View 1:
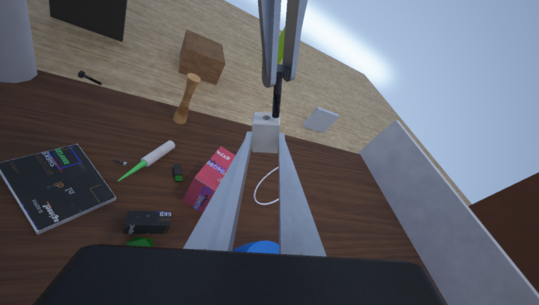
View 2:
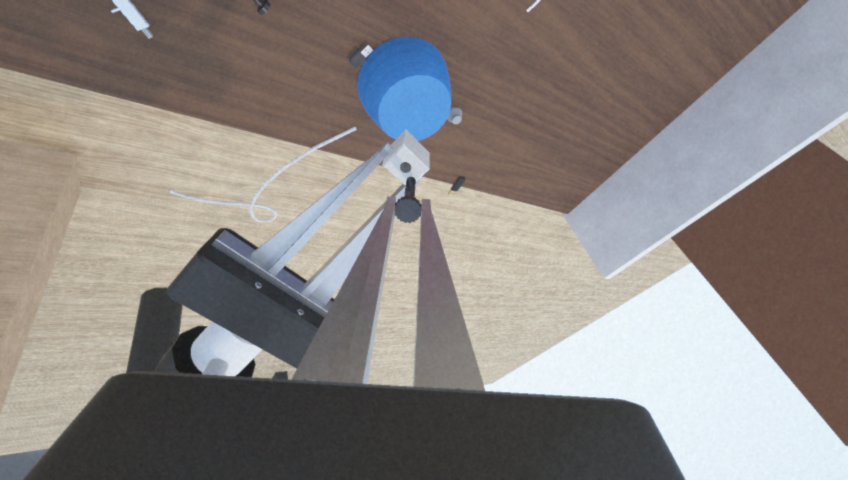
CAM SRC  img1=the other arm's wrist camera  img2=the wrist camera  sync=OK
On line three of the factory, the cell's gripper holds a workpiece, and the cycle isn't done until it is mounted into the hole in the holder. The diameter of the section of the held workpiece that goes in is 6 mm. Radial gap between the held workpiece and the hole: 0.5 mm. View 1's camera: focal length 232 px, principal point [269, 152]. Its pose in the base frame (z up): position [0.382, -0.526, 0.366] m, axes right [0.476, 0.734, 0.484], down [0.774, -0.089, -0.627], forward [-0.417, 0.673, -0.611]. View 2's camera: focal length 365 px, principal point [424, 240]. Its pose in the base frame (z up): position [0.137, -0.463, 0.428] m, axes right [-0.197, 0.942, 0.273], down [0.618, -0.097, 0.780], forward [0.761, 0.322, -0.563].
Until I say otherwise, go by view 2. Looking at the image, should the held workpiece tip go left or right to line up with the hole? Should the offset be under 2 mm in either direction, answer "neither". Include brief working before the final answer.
Tip at [411, 180], hole at [405, 167]
Gap along the axis ≈ 3.2 mm
Pushed straight in, it lands at [411, 178]
Its miss has a component of 7.2 px right
Scale that way ≈ 1.65 px/mm
Offset = 7.2 / 1.65 = 4.4 mm
Final answer: left
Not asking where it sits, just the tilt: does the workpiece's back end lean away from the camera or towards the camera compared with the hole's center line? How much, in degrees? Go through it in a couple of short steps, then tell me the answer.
Tip at [411, 180]
30 mm back along its center line: [408, 203]
If it were straight, that would be at [408, 203]
The difference has a component of 0.0 px towards the camera
At about 1.66 px/mm, that's 0.0 / 1.66 = 0.0 mm
Its back end leans asin(0.0 / 30) = 0° that way
Final answer: 0 degrees
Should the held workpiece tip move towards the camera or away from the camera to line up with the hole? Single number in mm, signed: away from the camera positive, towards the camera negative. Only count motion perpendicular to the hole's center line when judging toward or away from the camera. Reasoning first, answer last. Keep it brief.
View 2: tip at [411, 180], hole at [405, 167]
View 1: tip at [275, 116], hole at [266, 117]
Let g be the gap along the axis, d the offset away from view 2's camera, and s the offset to the right in view 2
s ≈ 4.3 mm
In view 2 it looks 7.2 mm out along the axis: 0.37 g + 0.93 d - 0.02 s = 7.2
In view 1 it looks 1.2 mm out along the axis: 0.85 g - 0.43 d + 0.31 s = 1.2
Solving: g = 3.2 mm, d = 6.6 mm
Final answer: -6.6
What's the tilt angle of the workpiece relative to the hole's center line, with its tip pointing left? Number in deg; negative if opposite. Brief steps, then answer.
Tip at [411, 180]
30 mm back along its center line: [408, 203]
If it were straight, that would be at [408, 203]
The difference has a component of 0.0 px right
At about 1.86 px/mm, that's 0.0 / 1.86 = 0.0 mm
Its back end leans asin(0.0 / 30) = 0° that way
Final answer: 0
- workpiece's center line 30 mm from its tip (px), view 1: [278, 80]
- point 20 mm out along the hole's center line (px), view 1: [267, 95]
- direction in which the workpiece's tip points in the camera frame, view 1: [-0.04, 0.76, 0.65]
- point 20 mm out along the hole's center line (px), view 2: [403, 181]
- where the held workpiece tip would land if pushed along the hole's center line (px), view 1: [275, 119]
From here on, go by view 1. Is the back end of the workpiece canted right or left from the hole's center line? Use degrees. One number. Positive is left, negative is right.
0
